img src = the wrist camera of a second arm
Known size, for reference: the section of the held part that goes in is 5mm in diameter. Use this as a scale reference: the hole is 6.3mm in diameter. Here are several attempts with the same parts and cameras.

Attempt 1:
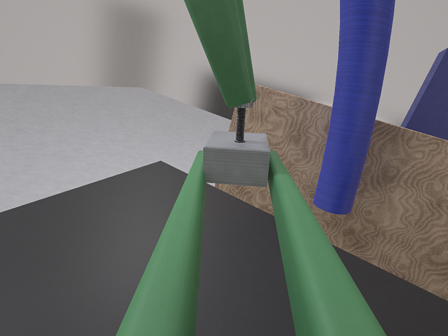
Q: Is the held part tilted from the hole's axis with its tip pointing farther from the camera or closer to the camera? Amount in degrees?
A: 0 degrees

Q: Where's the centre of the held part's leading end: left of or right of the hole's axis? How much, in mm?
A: 0 mm

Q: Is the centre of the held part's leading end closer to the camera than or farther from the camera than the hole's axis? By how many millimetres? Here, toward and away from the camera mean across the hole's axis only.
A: 0 mm

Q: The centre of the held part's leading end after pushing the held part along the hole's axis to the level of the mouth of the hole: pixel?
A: (239, 141)

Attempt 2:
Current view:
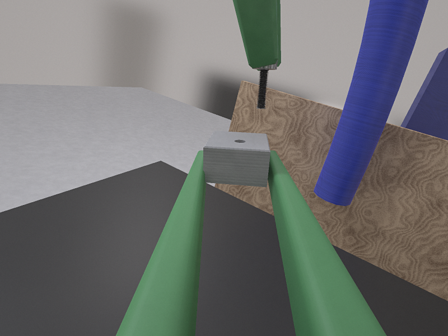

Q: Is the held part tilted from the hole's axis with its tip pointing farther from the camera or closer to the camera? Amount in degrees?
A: Closer, 3 degrees

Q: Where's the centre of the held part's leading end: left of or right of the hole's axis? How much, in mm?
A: Right, 10 mm

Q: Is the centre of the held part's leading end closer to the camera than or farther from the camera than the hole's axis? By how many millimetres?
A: Closer, 4 mm

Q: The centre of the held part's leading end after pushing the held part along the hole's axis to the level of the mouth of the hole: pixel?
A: (257, 144)

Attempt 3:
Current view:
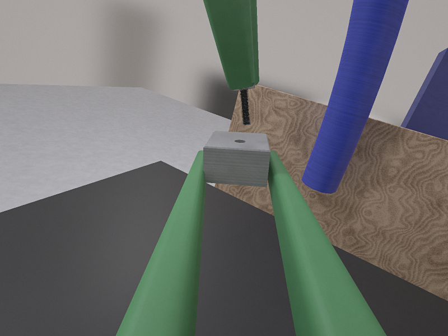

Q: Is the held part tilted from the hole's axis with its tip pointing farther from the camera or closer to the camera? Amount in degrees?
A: Closer, 8 degrees

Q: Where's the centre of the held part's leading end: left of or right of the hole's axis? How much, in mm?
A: Right, 3 mm

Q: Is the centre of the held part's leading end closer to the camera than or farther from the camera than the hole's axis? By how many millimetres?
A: Farther, 1 mm

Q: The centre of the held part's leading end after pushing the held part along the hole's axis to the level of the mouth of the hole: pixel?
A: (245, 141)

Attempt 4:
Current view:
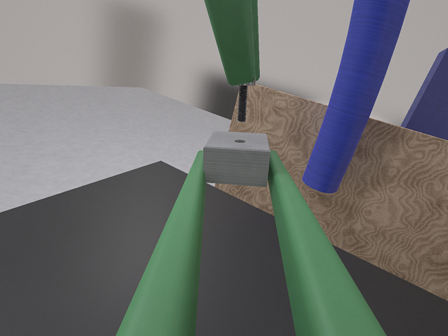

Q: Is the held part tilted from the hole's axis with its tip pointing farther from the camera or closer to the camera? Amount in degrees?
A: 0 degrees

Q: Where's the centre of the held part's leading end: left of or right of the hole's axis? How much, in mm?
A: 0 mm

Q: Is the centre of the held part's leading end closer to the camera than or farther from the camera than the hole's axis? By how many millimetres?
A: 0 mm

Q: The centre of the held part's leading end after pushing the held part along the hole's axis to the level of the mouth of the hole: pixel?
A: (240, 141)

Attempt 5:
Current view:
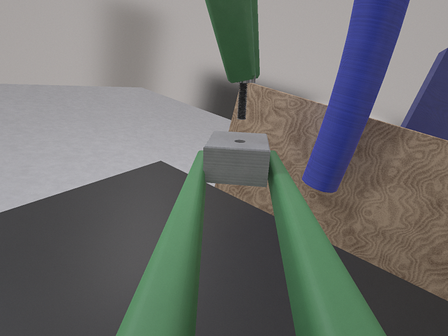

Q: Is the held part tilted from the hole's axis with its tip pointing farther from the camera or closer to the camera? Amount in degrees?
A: 0 degrees

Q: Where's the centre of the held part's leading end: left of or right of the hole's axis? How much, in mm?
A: 0 mm

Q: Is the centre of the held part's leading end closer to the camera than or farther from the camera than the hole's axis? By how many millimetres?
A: 0 mm

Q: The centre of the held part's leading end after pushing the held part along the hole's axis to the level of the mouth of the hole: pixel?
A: (240, 141)
